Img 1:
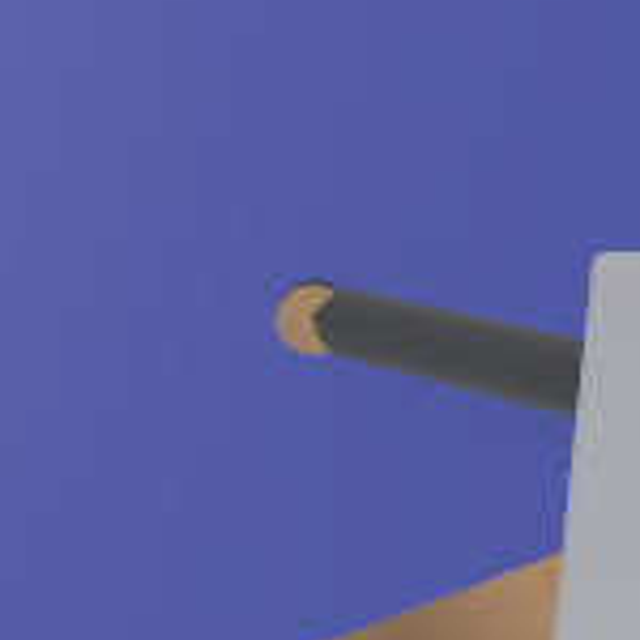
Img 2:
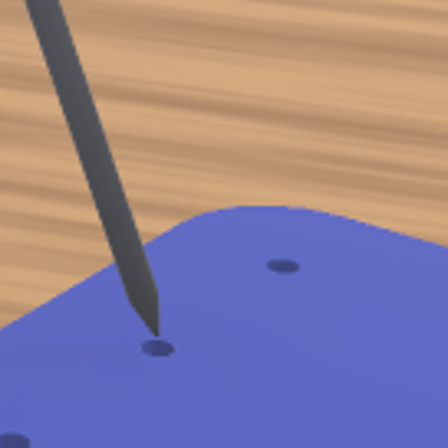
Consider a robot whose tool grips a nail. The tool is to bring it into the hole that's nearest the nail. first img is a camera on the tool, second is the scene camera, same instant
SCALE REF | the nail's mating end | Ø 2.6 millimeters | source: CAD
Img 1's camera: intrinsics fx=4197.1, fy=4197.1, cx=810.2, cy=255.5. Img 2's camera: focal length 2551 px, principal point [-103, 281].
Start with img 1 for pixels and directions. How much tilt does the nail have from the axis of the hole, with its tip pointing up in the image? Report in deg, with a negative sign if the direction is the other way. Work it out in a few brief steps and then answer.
Tip at [315, 316]
20 mm back along its center line: [502, 360]
If it were straight, that would be at [322, 263]
The difference has a component of 91.9 px down in the image
At about 28.9 px/mm, that's 91.9 / 28.9 = 3.2 mm
Its rear end leans asin(3.2 / 20) = 9° that way, so its tip points up in the image
Answer: 9
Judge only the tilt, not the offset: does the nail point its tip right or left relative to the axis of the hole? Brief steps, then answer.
Tip at [315, 316]
20 mm back along its center line: [502, 360]
If it were straight, that would be at [322, 263]
The difference has a component of 182.4 px right
At about 29.14 px/mm, that's 182.4 / 29.14 = 6.3 mm
Its rear end leans asin(6.3 / 20) = 18° that way, so its tip points left
Answer: Left
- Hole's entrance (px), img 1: [313, 316]
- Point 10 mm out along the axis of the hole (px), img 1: [316, 292]
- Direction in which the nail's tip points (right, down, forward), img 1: [-0.43, -0.06, 0.90]
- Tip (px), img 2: [157, 335]
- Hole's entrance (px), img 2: [157, 348]
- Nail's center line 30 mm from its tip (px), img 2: [48, 18]
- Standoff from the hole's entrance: 1.1 mm
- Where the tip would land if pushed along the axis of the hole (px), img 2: [156, 348]
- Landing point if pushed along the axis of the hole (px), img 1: [315, 318]
